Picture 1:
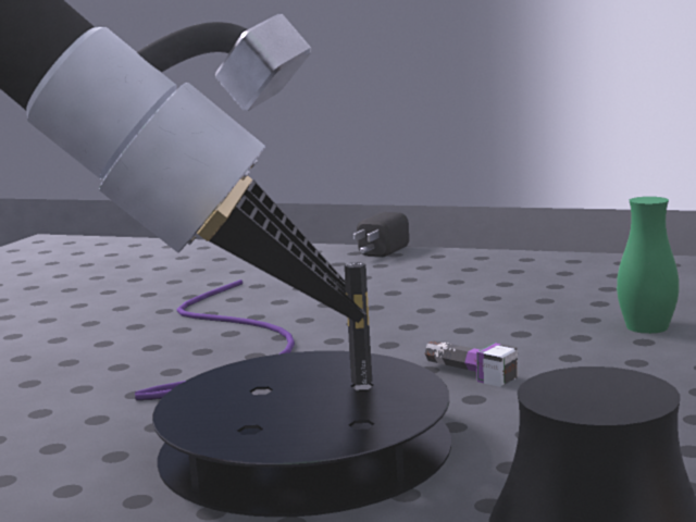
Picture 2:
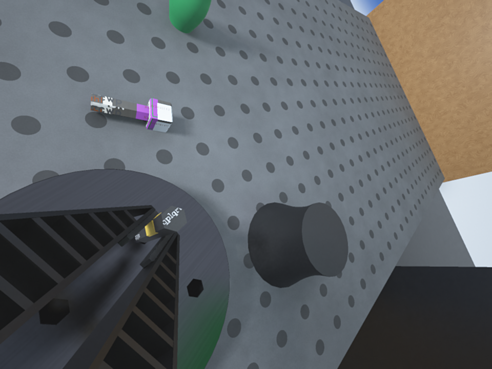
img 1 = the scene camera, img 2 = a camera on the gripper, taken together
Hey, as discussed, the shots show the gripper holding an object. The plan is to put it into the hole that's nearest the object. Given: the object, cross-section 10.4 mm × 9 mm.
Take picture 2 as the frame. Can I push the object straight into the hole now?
Yes. It's lined up and straight, so push it straight in.
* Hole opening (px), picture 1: (362, 385)
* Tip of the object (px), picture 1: (361, 381)
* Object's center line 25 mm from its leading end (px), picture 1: (359, 332)
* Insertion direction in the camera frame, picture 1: [0.06, 0.97, 0.24]
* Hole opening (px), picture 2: (142, 234)
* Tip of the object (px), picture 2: (143, 234)
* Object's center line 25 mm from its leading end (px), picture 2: (153, 229)
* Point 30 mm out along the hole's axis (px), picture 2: (154, 228)
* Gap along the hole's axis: 1.9 mm
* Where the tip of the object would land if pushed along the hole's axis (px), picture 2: (142, 234)
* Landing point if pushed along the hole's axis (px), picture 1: (362, 385)
